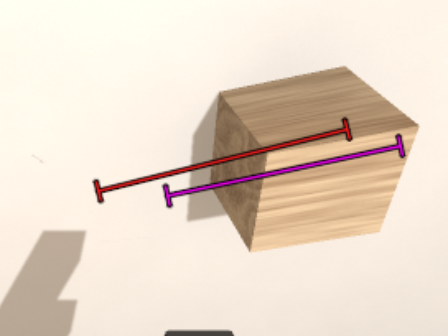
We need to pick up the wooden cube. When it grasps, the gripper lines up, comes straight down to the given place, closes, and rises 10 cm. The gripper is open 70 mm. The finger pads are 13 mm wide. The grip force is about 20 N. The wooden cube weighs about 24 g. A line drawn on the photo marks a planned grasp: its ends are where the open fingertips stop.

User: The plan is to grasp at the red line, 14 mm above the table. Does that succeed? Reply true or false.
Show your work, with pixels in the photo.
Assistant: Open fingertips: [98, 191] and [347, 129]
Way in: a finger hits the wooden cube at [397, 149].
Answer: false
